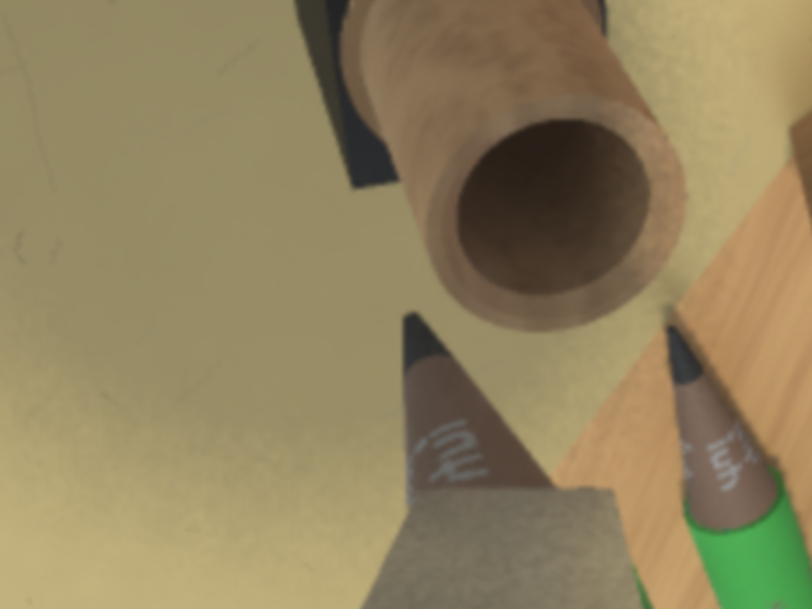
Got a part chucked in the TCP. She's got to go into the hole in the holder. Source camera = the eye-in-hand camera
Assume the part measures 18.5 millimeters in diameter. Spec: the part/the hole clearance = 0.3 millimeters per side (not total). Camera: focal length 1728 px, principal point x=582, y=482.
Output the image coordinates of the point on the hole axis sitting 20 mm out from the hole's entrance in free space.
x=615, y=335
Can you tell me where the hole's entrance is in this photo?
x=558, y=219
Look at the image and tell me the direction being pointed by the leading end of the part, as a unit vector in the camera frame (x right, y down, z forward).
[-0.28, -0.63, 0.73]
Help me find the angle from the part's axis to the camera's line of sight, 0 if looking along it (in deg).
36 degrees
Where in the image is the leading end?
x=411, y=320
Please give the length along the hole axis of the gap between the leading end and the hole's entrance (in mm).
9 mm
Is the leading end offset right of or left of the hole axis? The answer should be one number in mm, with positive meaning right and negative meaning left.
-16
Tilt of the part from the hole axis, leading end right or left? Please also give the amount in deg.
Left, 1 degree
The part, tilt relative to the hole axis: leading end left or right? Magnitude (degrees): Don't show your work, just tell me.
Left, 1 degree
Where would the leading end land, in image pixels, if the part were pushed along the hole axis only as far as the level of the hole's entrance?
x=395, y=271
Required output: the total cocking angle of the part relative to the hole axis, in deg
2 degrees
